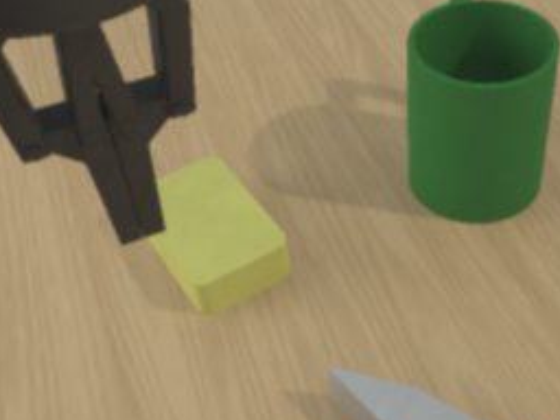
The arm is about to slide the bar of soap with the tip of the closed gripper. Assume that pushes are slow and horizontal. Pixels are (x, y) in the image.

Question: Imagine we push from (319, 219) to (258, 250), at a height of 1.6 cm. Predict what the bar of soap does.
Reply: It slides, and turns clockwise by about 20° (seen from above).
